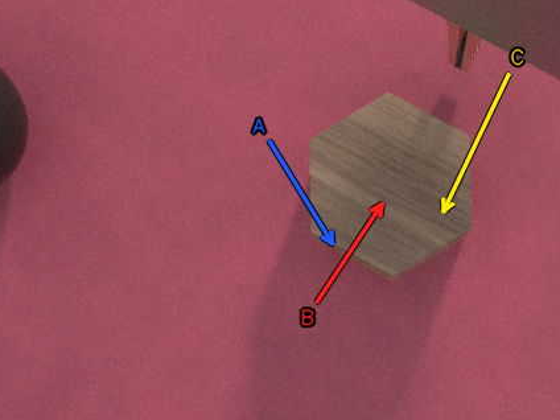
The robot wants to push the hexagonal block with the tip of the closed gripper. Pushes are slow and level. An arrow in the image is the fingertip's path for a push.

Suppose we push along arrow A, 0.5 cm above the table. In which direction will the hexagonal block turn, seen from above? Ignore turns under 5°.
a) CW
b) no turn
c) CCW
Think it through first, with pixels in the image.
The push goes from (269, 141) to (332, 243).
In the image, it goes mostly down.
The center of mass is at (390, 191). Projected to the push's height, it's at (390, 196).
The push's line passes left of the center of mass.
Pushing down, left of the center of mass, turns it counterclockwise.
Answer: c
